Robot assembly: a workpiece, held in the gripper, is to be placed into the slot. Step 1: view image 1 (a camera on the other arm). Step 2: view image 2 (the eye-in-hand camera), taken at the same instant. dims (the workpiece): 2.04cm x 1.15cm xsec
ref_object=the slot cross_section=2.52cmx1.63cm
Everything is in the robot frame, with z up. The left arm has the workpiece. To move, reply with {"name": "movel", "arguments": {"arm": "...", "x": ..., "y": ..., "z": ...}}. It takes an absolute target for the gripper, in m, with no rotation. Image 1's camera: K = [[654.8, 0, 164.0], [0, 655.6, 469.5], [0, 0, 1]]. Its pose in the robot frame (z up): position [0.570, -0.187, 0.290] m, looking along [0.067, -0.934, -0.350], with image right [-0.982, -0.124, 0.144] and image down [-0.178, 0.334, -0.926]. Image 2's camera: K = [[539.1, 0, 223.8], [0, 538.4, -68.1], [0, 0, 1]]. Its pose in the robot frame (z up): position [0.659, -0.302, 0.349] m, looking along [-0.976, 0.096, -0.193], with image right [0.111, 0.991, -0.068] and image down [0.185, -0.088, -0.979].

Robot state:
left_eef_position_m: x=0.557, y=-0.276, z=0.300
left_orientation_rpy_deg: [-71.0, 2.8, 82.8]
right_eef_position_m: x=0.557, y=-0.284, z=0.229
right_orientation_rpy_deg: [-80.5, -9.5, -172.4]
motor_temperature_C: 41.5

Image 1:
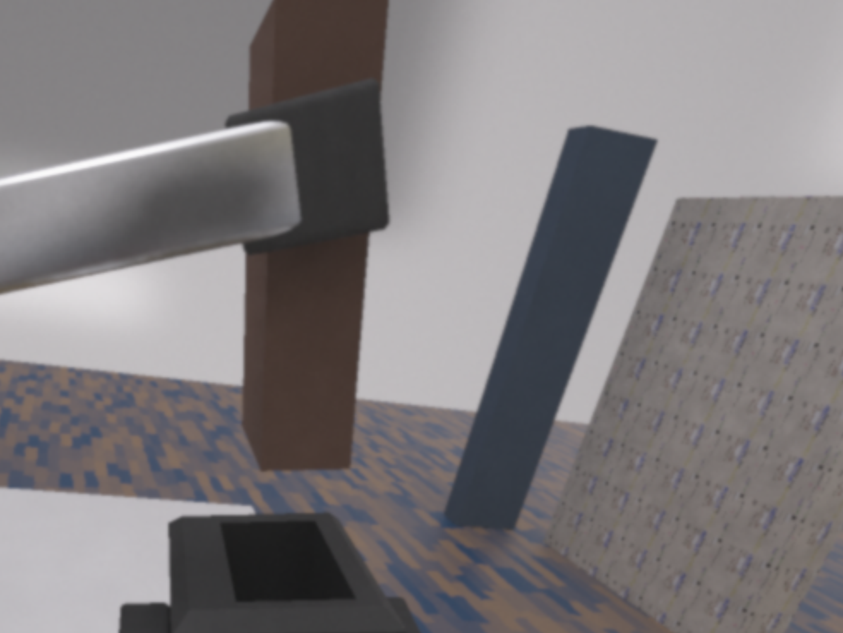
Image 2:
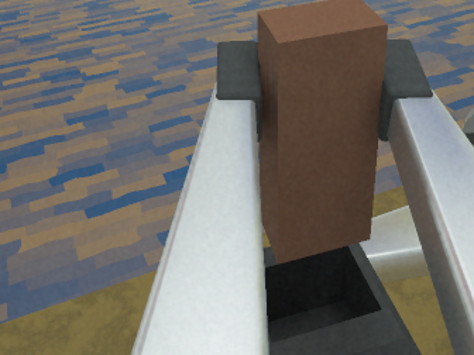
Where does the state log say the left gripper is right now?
x=0.557, y=-0.276, z=0.300

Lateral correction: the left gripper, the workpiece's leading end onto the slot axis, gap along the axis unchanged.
{"name": "movel", "arguments": {"arm": "left", "x": 0.558, "y": -0.276, "z": 0.300}}

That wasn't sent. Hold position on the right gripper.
{"name": "movel", "arguments": {"arm": "right", "x": 0.557, "y": -0.284, "z": 0.229}}

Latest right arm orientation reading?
[-80.5, -9.5, -172.4]
